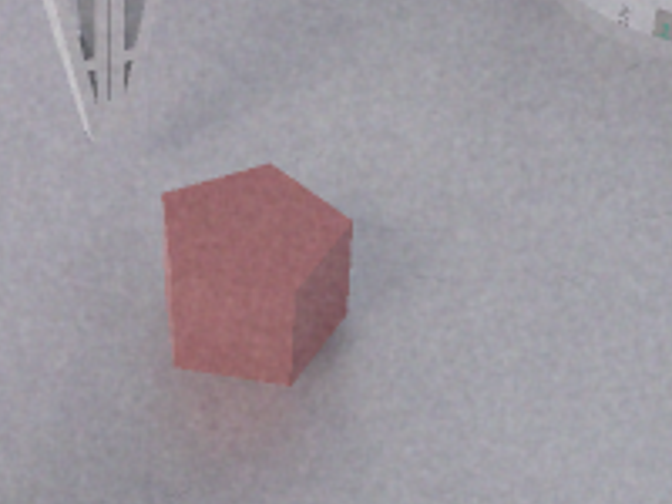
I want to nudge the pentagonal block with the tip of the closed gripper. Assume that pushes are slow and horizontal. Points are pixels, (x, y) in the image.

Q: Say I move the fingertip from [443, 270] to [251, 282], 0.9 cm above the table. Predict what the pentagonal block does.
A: It slides along with almost no turn.
